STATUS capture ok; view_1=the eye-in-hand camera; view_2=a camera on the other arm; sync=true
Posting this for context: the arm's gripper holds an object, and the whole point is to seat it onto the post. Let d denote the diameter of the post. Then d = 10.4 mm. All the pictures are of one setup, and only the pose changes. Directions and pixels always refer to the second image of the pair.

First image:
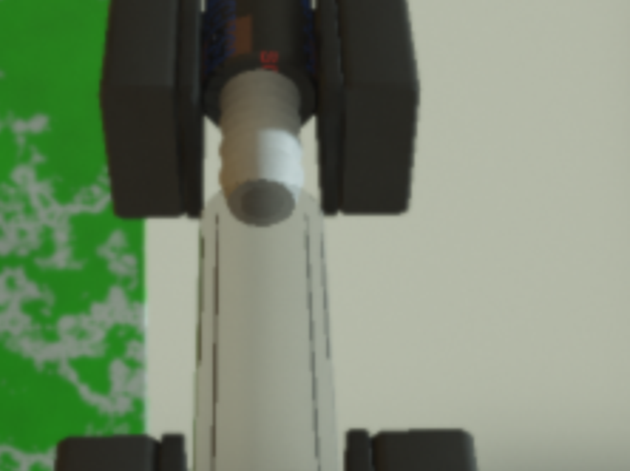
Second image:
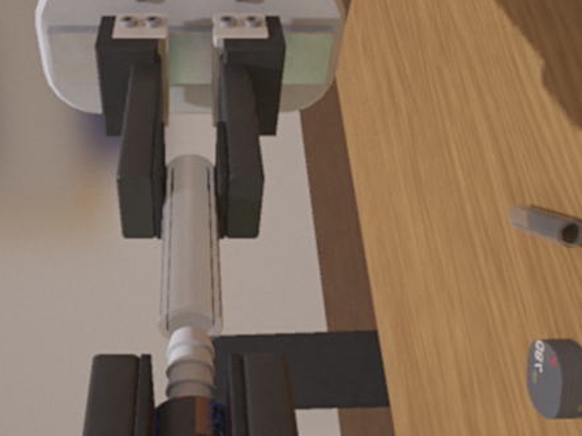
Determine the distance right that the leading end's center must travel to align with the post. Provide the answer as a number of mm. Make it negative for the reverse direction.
0
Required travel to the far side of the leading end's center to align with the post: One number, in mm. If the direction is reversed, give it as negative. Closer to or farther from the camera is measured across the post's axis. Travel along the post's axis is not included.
0
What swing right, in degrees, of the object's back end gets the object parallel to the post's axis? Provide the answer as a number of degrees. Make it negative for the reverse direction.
0
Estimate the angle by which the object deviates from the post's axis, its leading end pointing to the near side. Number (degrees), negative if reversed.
0
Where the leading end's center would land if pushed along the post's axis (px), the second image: (190, 338)

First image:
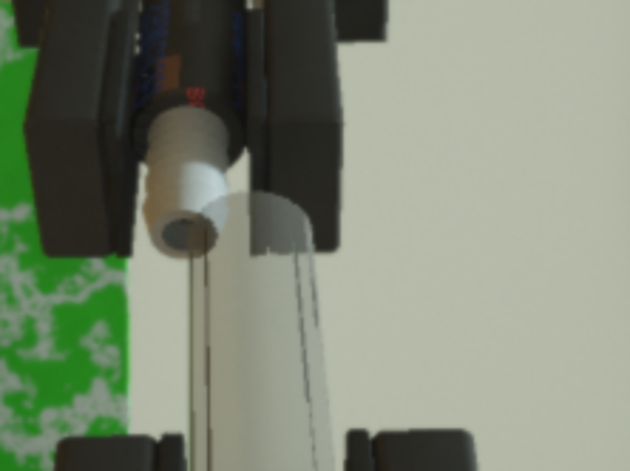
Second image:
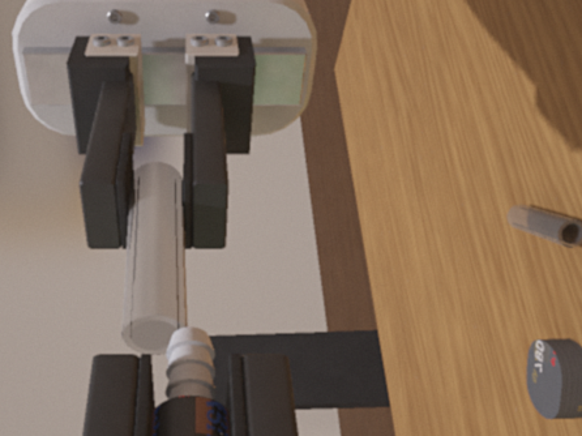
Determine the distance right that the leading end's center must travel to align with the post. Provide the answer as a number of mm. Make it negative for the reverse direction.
+8
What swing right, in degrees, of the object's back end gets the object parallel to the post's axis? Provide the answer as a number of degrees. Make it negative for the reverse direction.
+2
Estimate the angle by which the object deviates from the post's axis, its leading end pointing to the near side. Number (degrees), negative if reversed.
+1
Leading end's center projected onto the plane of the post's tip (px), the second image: (154, 337)

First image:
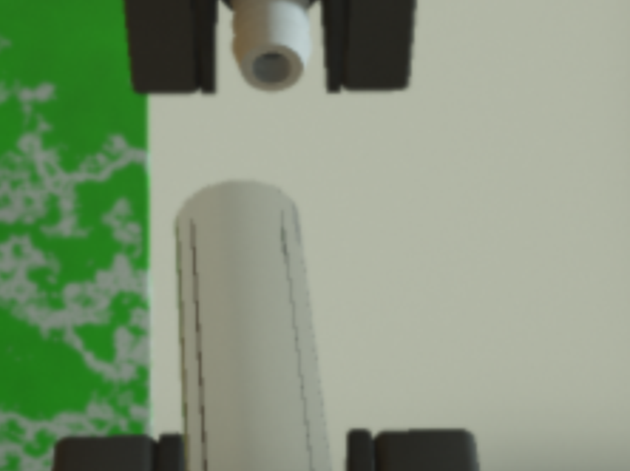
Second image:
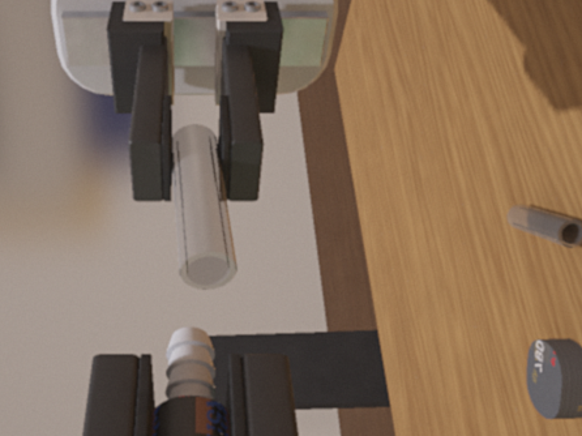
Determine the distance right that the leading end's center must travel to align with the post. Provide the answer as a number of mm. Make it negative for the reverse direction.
-4
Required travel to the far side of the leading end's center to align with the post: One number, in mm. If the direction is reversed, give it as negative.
-4
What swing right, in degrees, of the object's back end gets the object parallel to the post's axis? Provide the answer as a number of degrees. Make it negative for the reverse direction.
+4
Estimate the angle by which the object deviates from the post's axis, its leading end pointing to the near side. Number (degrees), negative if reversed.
0
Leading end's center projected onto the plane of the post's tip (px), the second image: (210, 348)
